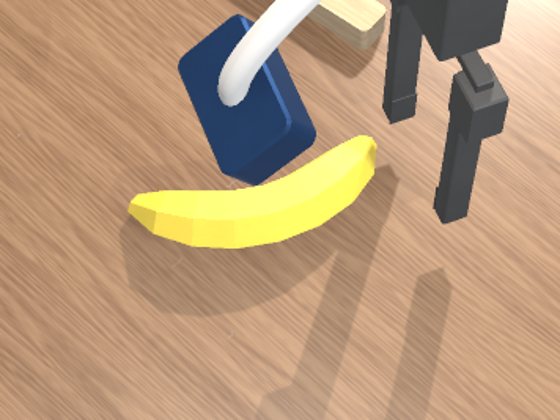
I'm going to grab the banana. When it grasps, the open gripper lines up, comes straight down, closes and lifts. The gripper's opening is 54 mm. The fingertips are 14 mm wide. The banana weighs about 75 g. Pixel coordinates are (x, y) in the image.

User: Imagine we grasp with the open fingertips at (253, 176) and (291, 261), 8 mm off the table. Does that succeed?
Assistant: Yes
